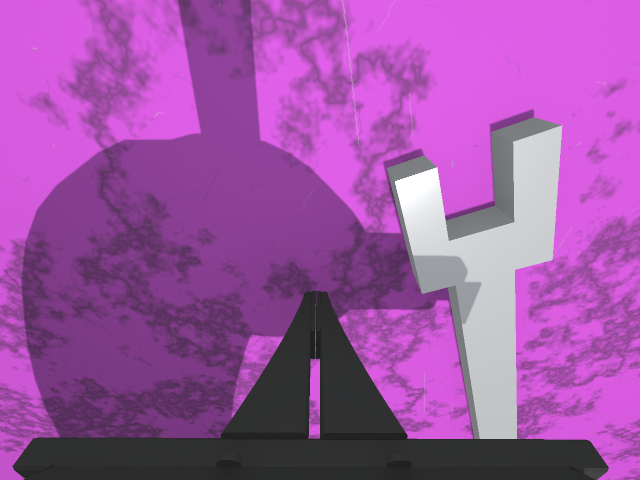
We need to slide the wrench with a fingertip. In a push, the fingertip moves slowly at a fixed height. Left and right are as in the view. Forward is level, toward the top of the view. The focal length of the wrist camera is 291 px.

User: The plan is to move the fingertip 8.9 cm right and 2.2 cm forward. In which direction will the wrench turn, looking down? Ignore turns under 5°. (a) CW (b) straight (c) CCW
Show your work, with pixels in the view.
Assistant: The push goes from (316, 304) to (575, 257).
In the view, it goes mostly right.
The center of mass is at (487, 365).
The push's line passes above the center of mass.
Pushing right, above the center of mass, turns it clockwise.
Answer: a
